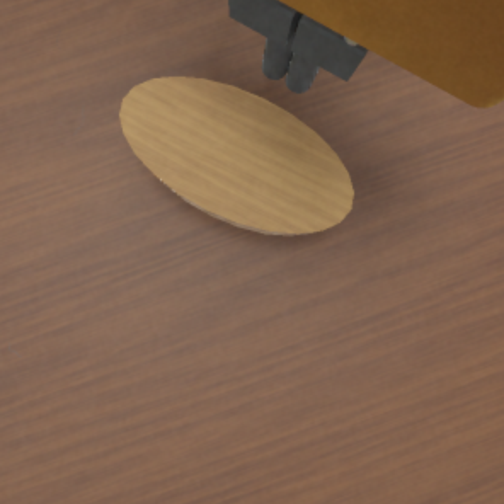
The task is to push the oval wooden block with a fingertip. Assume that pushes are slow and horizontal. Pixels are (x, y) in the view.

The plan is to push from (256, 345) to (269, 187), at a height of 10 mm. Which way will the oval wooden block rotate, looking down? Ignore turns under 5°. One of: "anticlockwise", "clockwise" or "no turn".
anticlockwise
